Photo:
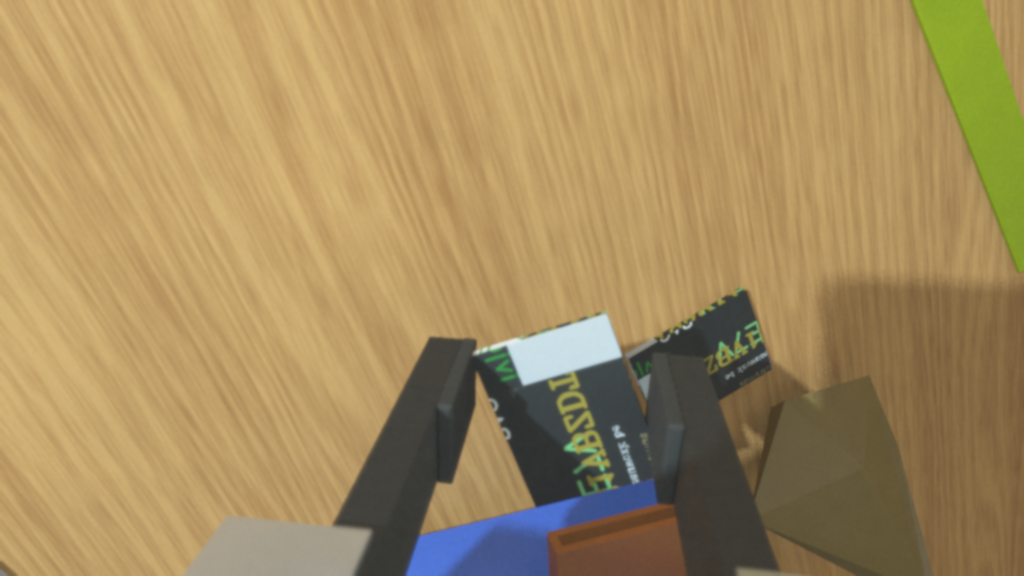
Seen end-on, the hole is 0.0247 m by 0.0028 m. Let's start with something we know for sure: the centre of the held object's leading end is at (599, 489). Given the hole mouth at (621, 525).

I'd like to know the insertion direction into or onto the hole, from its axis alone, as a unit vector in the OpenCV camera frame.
[0.07, 0.94, 0.35]

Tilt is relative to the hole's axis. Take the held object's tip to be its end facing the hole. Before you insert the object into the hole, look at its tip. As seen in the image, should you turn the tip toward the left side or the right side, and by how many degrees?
The left side, 17 degrees

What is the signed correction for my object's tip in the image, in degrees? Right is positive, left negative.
-17°

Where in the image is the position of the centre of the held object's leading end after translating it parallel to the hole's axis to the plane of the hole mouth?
(600, 534)

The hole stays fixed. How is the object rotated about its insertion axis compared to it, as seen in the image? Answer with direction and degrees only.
clockwise 22 degrees

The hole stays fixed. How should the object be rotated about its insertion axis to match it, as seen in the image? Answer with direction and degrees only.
counterclockwise 22 degrees

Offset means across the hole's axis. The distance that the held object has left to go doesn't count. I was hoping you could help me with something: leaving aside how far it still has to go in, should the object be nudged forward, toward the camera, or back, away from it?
back

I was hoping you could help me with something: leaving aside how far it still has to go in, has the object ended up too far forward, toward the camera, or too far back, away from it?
forward

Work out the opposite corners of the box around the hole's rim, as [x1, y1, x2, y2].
[556, 505, 684, 546]

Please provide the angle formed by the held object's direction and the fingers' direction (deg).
92°

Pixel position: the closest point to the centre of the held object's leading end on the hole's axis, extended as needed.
(621, 480)

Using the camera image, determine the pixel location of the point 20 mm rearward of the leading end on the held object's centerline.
(561, 394)

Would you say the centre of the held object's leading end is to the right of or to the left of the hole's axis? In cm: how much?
Left, 0.40 cm
